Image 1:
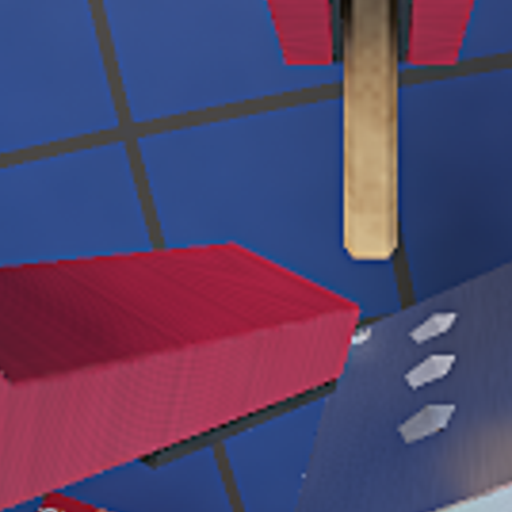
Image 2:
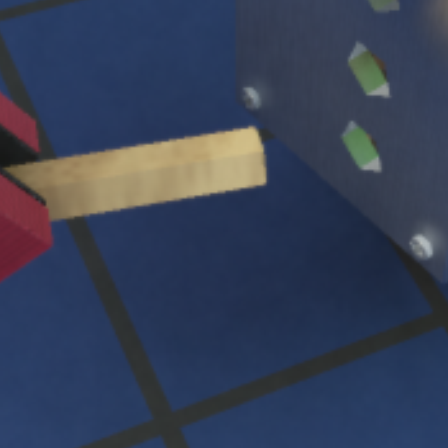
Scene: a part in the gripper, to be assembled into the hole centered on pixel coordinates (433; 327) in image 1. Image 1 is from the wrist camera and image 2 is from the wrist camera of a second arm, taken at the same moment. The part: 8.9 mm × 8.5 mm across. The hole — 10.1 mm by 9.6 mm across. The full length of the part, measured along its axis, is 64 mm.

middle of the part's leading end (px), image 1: [370, 251]
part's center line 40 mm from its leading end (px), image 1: [370, 14]
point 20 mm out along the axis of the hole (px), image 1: [385, 237]
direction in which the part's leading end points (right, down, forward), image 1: [0.00, 0.94, 0.34]
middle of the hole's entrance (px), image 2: [361, 147]
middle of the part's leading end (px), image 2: [261, 157]
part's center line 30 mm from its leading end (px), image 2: [62, 190]
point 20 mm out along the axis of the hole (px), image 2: [271, 206]
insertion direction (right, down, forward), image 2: [0.73, -0.48, 0.49]
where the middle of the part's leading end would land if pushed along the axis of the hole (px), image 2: [368, 90]
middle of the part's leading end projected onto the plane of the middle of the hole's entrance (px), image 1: [429, 359]

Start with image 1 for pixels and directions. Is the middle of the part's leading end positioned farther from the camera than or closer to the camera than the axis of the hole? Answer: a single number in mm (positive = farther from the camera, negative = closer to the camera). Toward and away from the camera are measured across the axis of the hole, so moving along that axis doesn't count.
-13

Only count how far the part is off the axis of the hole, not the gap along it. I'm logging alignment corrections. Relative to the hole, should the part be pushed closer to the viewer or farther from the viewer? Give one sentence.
It should be pushed farther from the viewer.

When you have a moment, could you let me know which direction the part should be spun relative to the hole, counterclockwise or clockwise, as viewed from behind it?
Clockwise

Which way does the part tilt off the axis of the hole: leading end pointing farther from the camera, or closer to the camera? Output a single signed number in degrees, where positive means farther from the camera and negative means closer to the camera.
6

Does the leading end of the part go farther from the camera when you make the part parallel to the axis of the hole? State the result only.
no

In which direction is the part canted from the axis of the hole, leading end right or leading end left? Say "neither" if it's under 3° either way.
left

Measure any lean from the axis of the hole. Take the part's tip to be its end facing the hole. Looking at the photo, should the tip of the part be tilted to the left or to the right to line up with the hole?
To the right.

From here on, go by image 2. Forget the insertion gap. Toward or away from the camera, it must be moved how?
Away from the camera
